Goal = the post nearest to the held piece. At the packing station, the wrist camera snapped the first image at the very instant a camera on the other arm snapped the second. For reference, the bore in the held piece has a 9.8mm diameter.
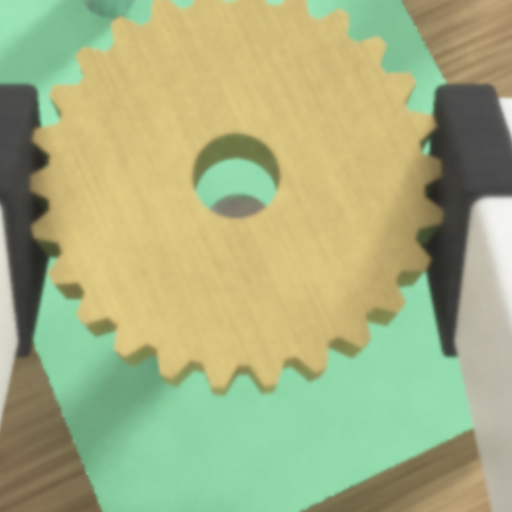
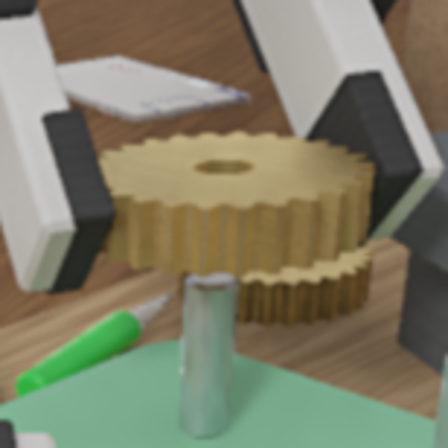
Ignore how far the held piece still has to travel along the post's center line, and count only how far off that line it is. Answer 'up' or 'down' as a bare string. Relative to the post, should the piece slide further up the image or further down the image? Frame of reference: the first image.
down
